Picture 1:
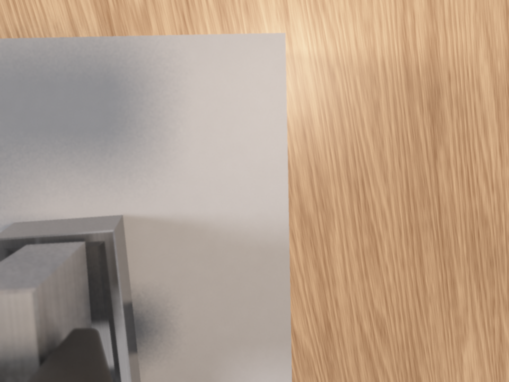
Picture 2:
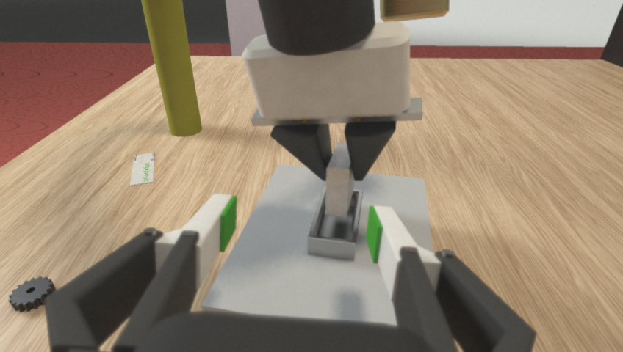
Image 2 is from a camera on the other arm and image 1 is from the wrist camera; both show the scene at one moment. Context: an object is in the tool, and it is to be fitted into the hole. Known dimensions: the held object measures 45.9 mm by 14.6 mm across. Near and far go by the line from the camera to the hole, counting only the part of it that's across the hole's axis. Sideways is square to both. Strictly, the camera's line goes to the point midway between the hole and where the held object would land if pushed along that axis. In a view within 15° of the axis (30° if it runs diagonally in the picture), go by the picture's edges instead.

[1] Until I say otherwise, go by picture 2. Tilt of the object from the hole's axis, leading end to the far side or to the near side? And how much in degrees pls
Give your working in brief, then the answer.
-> If it were straight, the object would be seen about 54° from end-on
It's seen about 60° from end-on
Its tail end leans 60 - 54 = 6° to the far side, so its leading end points to the near side
=> Near side, 6°
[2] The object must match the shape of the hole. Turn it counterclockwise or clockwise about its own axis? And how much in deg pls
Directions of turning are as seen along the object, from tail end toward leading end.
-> Counterclockwise, 1°
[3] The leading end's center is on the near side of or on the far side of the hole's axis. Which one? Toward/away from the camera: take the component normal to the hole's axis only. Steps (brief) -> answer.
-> Picture 2: leading end at (340, 200), hole at (337, 211)
Picture 1: leading end at (63, 325), hole at (68, 339)
Let g be the gap along the axis, d the offset away from picture 2's camera, and s the offset to the right in picture 2
s ≈ 1.7 mm
In picture 2 it looks 8.4 mm out along the axis: 0.79 g + 0.61 d = 8.4
In picture 1 it looks -2.9 mm out along the axis: 0.55 g - 0.67 d - 0.49 s = -2.9
Solving: g = 5.0 mm, d = 7.2 mm
=> Far side
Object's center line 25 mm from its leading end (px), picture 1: (29, 374)
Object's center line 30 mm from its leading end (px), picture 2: (342, 163)
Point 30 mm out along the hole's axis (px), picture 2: (339, 176)
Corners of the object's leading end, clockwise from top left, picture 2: (336, 185), (353, 187), (345, 217), (326, 215)
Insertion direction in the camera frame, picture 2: [0.00, 0.85, 0.52]
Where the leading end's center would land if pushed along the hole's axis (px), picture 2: (340, 205)
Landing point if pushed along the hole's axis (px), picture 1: (69, 315)
